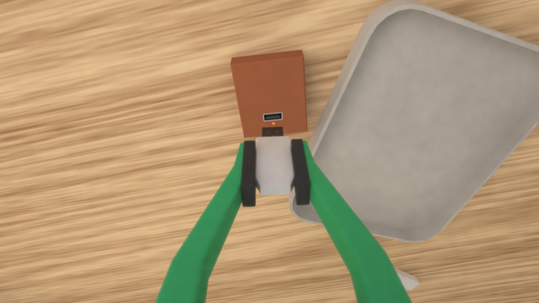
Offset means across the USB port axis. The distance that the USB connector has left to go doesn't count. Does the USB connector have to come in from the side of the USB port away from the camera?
No

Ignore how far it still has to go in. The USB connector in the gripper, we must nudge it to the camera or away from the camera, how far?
Away from the camera, 11.6 mm.
